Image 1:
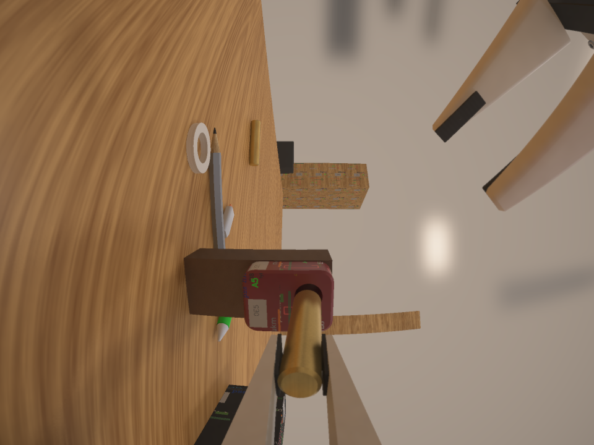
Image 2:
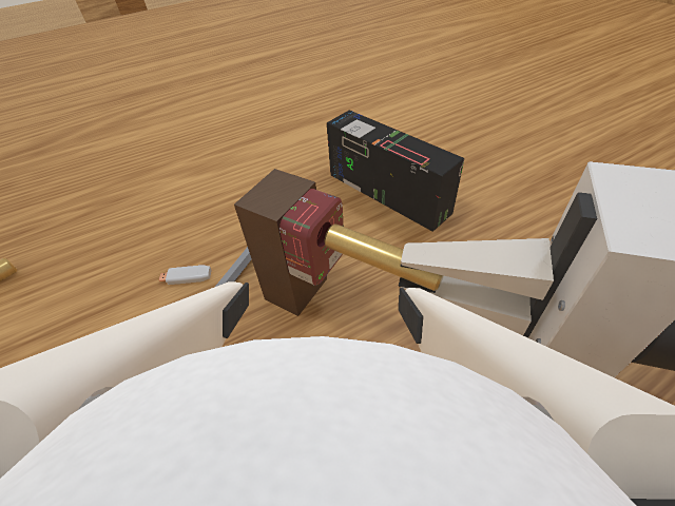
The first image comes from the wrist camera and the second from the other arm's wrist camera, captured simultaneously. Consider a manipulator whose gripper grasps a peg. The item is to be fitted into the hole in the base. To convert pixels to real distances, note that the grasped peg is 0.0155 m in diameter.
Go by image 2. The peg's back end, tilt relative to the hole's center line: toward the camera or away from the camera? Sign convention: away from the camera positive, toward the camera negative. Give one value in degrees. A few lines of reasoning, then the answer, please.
If it were straight, the peg would be seen about 65° from end-on
It's seen about 70° from end-on
Its back end leans 70 - 65 = 5° away from the camera, so its tip points toward the camera
=> 5
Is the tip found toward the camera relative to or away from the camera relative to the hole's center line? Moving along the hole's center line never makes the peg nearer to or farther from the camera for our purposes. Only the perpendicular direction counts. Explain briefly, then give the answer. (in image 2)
Image 2: tip at [329, 234], hole at [324, 234]
Image 1: tip at [307, 301], hole at [308, 296]
Let g be the gap along the axis, d the offset away from image 2's camera, and s the offset downward in image 2
s ≈ -0.9 mm
In image 2 it looks 3.1 mm out along the axis: 0.9 g + 0.43 d = 3.1
In image 1 it looks -0.8 mm across the axis (right is positive): -0.81 d - 0.58 s = -0.8
Solving: g = 2.7 mm, d = 1.6 mm
=> Away
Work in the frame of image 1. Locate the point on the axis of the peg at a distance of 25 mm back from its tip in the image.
[305, 322]
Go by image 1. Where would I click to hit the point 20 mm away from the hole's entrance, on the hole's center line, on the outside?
[309, 311]
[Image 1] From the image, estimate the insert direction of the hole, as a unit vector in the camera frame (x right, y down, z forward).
[0.00, -0.10, 1.00]
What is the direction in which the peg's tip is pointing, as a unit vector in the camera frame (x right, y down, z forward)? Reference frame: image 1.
[0.06, -0.14, 0.99]
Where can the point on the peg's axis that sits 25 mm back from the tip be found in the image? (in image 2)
[366, 249]
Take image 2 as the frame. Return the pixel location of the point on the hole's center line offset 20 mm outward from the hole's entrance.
[352, 245]
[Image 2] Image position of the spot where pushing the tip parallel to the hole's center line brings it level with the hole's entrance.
[325, 233]
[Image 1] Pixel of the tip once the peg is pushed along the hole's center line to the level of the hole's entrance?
[307, 299]
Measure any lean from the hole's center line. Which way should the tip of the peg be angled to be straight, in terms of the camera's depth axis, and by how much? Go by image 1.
Away from the camera, 2°
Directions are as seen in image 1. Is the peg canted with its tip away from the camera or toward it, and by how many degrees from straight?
Tip toward the camera, 2°
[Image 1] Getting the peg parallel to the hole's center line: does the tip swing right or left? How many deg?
3 degrees left
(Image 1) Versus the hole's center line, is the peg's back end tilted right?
No
